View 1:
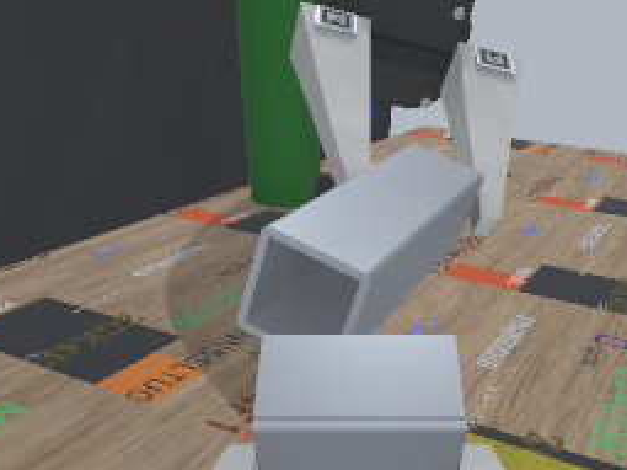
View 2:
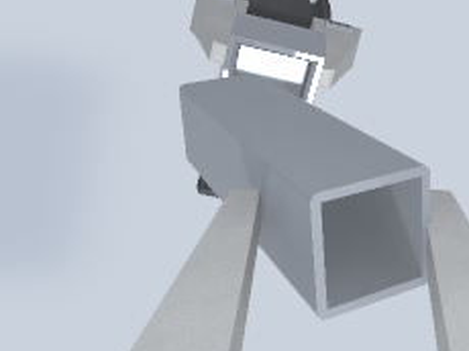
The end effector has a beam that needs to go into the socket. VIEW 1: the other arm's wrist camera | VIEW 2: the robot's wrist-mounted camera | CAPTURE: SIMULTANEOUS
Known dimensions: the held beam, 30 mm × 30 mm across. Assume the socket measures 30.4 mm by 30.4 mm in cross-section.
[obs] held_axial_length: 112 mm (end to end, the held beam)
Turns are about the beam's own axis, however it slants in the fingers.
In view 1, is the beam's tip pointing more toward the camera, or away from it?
Toward
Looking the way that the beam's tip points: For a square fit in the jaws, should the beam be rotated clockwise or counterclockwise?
Clockwise
